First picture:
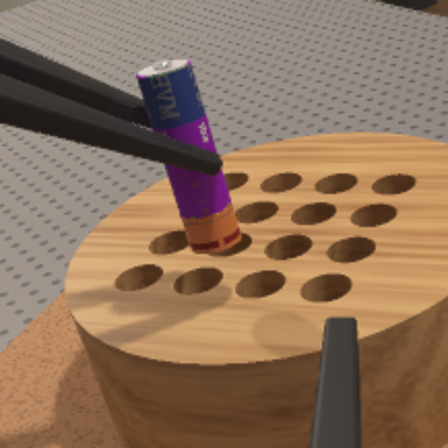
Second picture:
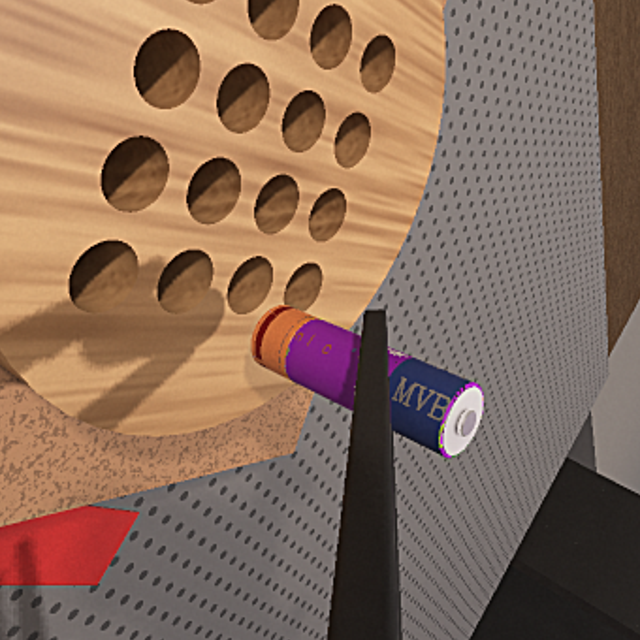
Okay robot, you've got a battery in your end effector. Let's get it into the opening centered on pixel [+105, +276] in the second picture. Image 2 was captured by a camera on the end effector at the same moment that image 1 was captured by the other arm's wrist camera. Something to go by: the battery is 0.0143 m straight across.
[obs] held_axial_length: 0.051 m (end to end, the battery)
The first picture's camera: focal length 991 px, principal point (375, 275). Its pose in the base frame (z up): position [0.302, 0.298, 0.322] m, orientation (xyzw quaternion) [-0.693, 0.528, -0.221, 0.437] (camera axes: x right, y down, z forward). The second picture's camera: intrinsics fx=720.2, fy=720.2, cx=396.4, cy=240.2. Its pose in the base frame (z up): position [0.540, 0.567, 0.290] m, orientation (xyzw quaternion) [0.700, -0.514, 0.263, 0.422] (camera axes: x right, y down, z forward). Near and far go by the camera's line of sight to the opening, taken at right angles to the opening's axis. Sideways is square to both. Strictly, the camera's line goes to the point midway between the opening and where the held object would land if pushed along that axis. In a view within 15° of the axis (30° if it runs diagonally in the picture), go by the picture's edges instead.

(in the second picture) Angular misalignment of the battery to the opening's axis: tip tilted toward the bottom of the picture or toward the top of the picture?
down
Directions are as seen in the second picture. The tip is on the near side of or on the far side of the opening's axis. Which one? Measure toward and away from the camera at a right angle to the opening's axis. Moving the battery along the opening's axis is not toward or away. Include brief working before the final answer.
The second picture: tip at (274, 335), opening at (105, 276)
The first picture: tip at (216, 243), opening at (138, 277)
Let g be the gap along the axis, d the offset away from the second picture's camera, and s the offset downward in the second picture
s ≈ -6.3 mm
In the second picture it looks 36.5 mm out along the axis: 0.66 g + 0.75 d + 0.02 s = 36.5
In the first picture it looks 2.4 mm out along the axis: 0.88 g - 0.41 d - 0.24 s = 2.4
Solving: g = 16.9 mm, d = 34.0 mm
=> far side
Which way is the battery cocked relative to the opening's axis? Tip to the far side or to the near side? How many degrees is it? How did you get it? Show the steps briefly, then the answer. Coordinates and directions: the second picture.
If it were straight, the battery would be seen about 54° from end-on
It's seen about 48° from end-on
Its back end leans 54 - 48 = 6° to the near side, so its tip points to the far side
=> far side, 6 degrees
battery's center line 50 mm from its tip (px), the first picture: (163, 67)
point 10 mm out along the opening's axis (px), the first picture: (129, 249)
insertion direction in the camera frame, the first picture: [0.16, 0.84, 0.52]
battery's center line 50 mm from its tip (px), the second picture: (463, 421)
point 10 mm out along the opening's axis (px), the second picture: (137, 295)
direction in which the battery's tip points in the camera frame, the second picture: [-0.78, -0.23, 0.58]
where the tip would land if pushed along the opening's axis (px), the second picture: (223, 307)
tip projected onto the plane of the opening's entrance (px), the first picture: (230, 294)
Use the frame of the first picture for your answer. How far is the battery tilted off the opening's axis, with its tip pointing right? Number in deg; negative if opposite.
+1
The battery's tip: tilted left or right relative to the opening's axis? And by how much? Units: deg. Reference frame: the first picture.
right, 1 degree
